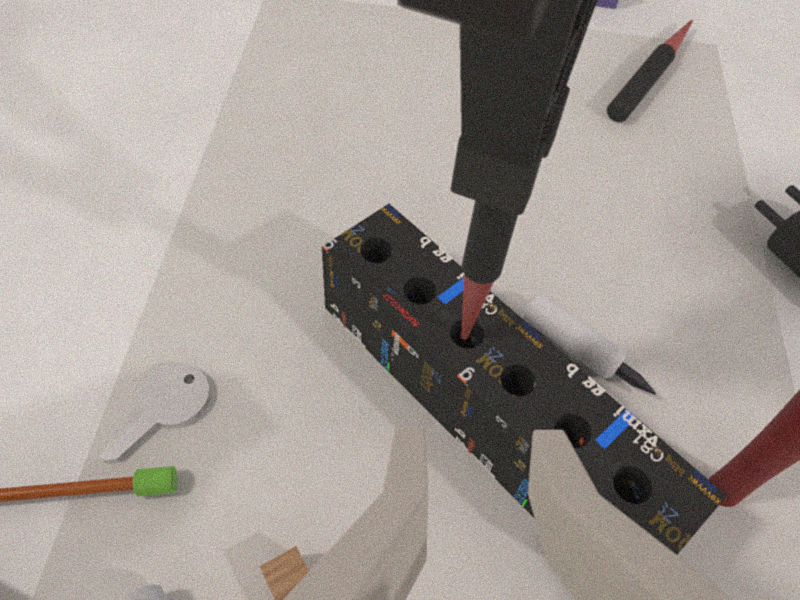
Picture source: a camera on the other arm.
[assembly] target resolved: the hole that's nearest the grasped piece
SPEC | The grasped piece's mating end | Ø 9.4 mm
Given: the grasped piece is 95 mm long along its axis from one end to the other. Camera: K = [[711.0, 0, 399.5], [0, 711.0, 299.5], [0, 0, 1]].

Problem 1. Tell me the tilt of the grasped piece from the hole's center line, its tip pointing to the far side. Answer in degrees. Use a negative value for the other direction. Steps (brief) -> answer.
If it were straight, the grasped piece would be seen about 33° from end-on
It's seen about 33° from end-on
Its top leans 33 - 33 = 0°
Answer: 0
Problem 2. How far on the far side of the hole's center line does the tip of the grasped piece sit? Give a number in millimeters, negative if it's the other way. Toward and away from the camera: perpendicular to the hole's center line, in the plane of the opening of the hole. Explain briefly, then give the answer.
Tip at [464, 336], hole at [467, 333]
Gap along the axis ≈ 0.1 mm
Pushed straight in, it lands at [464, 337]
Its miss has a component of 4.0 px to the near side
Scale that way ≈ 2.66 px/mm
Offset = 4.0 / 2.66 = 1.5 mm
Answer: -1.5
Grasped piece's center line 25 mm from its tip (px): [475, 291]
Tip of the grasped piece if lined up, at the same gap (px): [467, 333]
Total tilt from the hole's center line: 0°
